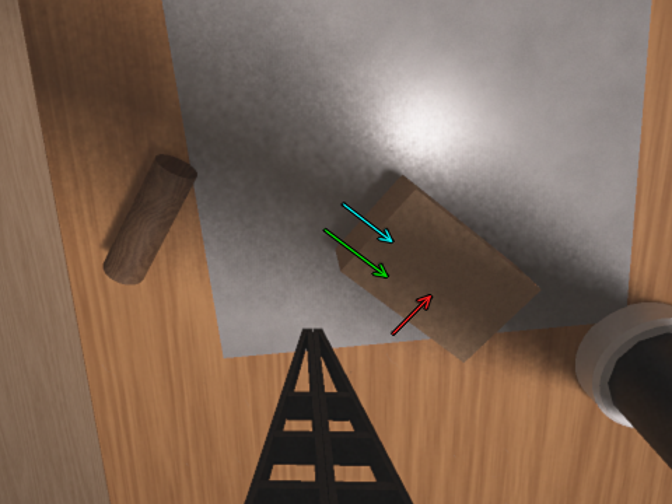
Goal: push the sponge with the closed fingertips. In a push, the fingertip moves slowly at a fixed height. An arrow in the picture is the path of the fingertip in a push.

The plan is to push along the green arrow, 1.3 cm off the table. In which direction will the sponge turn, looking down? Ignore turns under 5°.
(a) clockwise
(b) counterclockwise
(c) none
b
